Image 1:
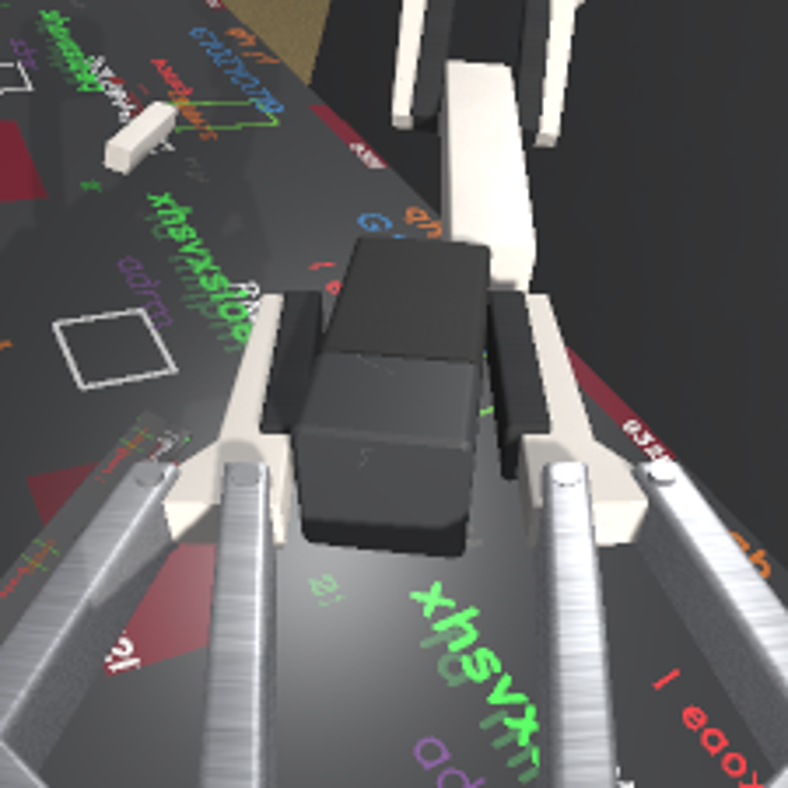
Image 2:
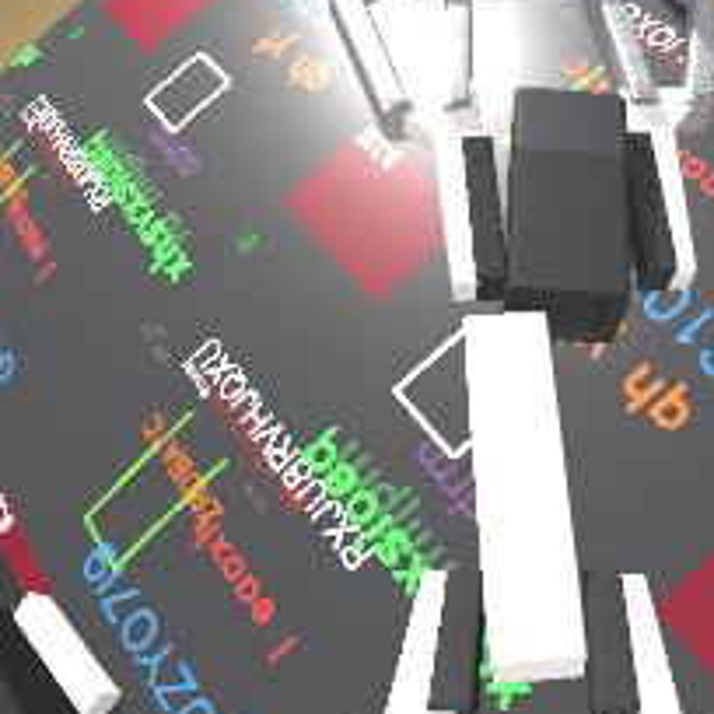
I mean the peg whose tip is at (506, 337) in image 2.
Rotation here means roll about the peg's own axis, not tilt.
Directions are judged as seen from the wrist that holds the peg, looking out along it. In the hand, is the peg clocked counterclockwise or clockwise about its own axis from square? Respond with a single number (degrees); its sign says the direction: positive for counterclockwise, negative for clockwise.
1
